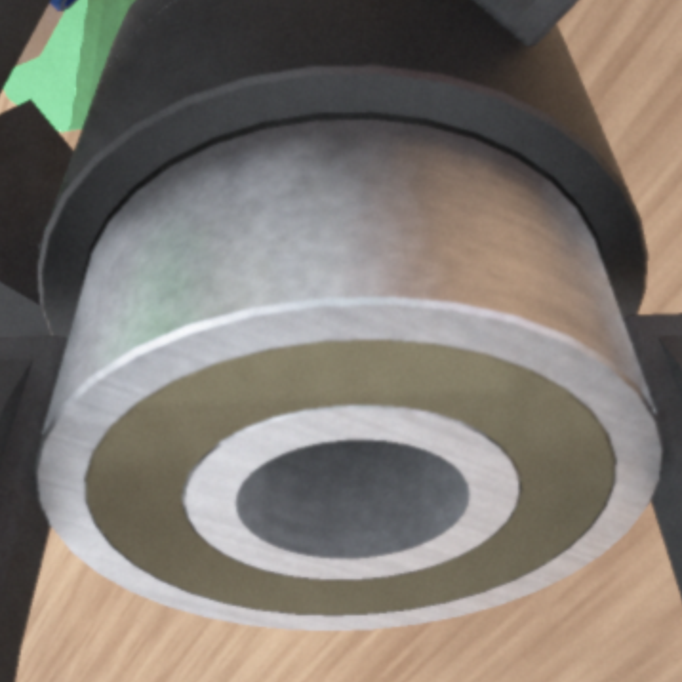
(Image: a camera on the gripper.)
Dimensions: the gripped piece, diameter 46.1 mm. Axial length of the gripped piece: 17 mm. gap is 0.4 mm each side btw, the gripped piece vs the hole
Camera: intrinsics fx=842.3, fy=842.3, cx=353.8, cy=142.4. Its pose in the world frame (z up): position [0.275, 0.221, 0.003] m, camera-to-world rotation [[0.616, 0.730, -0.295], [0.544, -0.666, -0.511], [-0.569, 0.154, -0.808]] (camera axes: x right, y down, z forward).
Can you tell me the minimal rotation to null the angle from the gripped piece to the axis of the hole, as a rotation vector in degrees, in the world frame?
[0, 0, 0]
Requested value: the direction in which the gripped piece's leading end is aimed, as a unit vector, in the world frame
[-0.71, 0.00, -0.70]
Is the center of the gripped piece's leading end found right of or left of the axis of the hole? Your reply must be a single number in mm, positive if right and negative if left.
-0.1
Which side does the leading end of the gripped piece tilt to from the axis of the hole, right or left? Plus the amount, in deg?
0°
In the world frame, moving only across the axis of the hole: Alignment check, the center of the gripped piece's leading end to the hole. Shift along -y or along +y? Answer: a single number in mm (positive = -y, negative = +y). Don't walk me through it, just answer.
-0.1
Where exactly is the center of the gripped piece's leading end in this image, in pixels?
[346, 321]
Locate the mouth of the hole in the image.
[346, 318]
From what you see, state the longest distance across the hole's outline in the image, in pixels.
523 px
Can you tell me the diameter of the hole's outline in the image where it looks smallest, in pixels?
345 px
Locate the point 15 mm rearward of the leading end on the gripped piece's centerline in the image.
[352, 476]
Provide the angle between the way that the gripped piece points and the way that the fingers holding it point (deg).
1°
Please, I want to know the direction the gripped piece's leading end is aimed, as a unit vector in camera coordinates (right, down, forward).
[-0.04, -0.63, 0.78]
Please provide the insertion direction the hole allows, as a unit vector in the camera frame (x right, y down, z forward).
[-0.03, -0.63, 0.78]
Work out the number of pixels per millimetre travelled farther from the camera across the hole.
7.1
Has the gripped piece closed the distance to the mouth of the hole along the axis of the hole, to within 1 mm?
Yes
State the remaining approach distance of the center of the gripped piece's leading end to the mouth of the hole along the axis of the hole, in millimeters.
0.3 mm
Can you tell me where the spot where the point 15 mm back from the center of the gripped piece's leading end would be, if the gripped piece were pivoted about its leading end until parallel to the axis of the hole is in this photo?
[350, 475]
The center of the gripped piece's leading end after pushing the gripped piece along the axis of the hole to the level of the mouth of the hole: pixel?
[345, 318]
